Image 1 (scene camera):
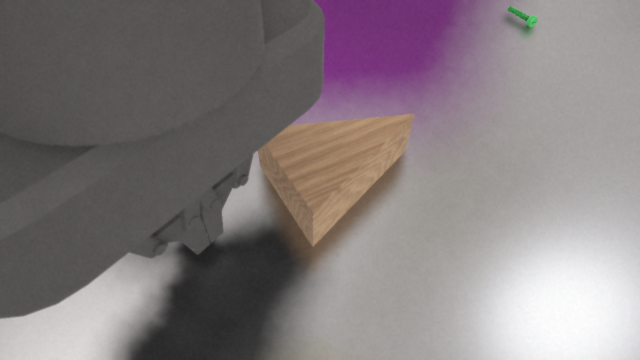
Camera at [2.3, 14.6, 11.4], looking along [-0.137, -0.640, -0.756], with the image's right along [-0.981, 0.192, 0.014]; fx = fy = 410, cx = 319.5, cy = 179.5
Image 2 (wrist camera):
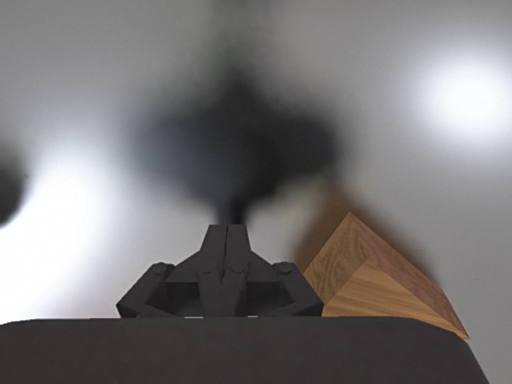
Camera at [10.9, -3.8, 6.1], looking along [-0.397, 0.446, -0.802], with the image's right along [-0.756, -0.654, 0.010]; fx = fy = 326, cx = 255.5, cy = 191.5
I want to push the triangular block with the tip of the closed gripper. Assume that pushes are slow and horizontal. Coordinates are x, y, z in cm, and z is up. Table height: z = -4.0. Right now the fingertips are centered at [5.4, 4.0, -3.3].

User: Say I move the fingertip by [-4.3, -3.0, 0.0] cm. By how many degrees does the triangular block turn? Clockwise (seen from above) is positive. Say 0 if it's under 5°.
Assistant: 31

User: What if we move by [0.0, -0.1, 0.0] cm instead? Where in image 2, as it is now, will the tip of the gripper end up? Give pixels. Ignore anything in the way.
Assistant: [230, 240]

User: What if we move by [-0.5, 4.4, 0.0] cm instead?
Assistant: [179, 297]

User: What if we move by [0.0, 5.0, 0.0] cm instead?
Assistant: [163, 299]

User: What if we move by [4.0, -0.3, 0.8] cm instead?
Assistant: [139, 200]
